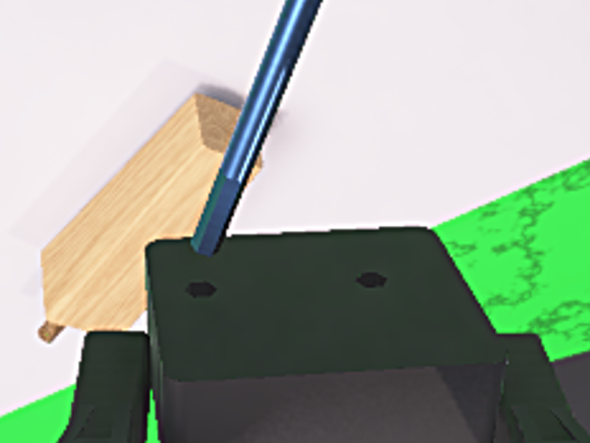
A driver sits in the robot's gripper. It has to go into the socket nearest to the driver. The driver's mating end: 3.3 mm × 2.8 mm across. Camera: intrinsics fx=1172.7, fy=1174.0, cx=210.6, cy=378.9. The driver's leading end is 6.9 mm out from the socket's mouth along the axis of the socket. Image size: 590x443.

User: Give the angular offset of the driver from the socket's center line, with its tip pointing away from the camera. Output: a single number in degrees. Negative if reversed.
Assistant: 8

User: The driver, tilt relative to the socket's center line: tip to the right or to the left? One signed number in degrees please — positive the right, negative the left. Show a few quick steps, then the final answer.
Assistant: Tip at (204, 248)
20 mm back along its center line: (269, 86)
If it were straight, that would be at (203, 65)
The difference has a component of 65.0 px to the right
At about 10.3 px/mm, that's 65.0 / 10.3 = 6.3 mm
Its back end leans asin(6.3 / 20) = 18° that way, so its tip points to the left
Answer: -18

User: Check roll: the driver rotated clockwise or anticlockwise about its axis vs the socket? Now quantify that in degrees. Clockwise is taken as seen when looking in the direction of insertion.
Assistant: Hard to tell from this view: somewhere between 26 degrees clockwise and 13 degrees anticlockwise. A closer look or another angle would help.

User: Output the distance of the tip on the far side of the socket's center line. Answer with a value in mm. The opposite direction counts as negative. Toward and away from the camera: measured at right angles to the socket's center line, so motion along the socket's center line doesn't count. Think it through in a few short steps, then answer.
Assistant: Tip at (204, 248), socket at (200, 289)
Gap along the axis ≈ 6.9 mm
Pushed straight in, it lands at (204, 304)
Its miss has a component of 14.7 px nearer to the camera
Scale that way ≈ 4.48 px/mm
Offset = 14.7 / 4.48 = 3.3 mm
Answer: -3.3

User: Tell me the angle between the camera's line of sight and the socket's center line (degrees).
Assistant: 60 degrees

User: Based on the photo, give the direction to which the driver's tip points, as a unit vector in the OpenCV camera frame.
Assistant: [-0.32, 0.71, 0.63]

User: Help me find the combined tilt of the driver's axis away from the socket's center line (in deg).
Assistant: 20 degrees

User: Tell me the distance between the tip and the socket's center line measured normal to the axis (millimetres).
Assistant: 3.3 mm
